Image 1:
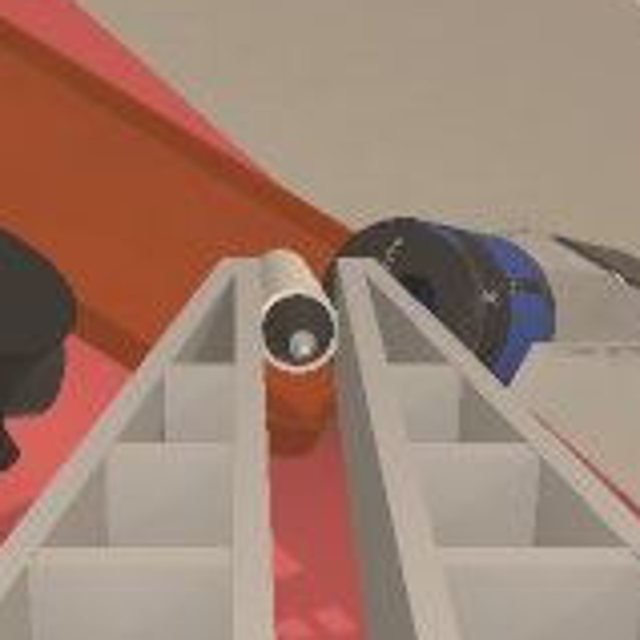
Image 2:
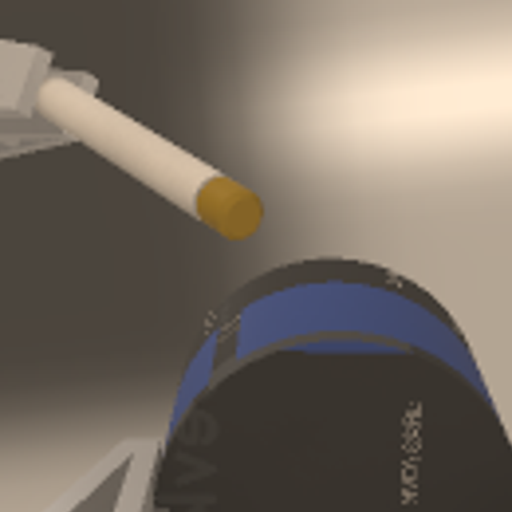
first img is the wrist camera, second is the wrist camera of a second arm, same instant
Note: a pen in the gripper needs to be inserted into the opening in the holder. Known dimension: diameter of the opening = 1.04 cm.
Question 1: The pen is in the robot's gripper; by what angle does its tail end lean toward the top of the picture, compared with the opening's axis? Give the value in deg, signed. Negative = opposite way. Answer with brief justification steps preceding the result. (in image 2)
Leading end at (243, 217)
50 mm back along its center line: (104, 129)
If it were straight, that would be at (251, 169)
The difference has a component of 45.9 px toward the top of the picture
At about 5.68 px/mm, that's 45.9 / 5.68 = 8.1 mm
Its tail end leans asin(8.1 / 50) = 9° that way, so its leading end points toward the bottom of the picture
So: +9

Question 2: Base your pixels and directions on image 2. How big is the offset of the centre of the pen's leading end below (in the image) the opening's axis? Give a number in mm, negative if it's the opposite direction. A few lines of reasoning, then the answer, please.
Leading end at (243, 217), opening at (315, 381)
Gap along the axis ≈ 67.8 mm
Pushed straight in, it lands at (226, 325)
Its miss has a component of 55.4 px toward the top of the picture
Scale that way ≈ 8.74 px/mm
Offset = 55.4 / 8.74 = 6.3 mm
So: -6.3

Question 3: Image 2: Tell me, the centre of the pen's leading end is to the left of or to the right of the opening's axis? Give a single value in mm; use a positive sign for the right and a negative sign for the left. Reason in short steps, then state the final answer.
Leading end at (243, 217), opening at (315, 381)
Gap along the axis ≈ 67.8 mm
Pushed straight in, it lands at (226, 325)
Its miss has a component of 88.5 px to the left
Scale that way ≈ 9.02 px/mm
Offset = 88.5 / 9.02 = 9.8 mm
So: -9.8

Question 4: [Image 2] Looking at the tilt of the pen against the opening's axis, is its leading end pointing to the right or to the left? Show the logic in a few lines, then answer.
Leading end at (243, 217)
50 mm back along its center line: (104, 129)
If it were straight, that would be at (251, 169)
The difference has a component of 143.2 px to the left
At about 5.6 px/mm, that's 143.2 / 5.6 = 25.6 mm
Its tail end leans asin(25.6 / 50) = 31° that way, so its leading end points to the right
So: right
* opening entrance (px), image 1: (411, 301)
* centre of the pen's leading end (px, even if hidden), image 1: (279, 275)
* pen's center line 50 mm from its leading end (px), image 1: (290, 308)
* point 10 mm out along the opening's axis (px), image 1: (386, 298)
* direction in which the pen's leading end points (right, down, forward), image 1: [-0.01, -0.10, 1.00]
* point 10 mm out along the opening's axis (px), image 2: (314, 357)
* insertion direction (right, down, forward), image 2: [0.01, 0.34, -0.94]
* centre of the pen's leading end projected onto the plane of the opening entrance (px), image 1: (471, 300)
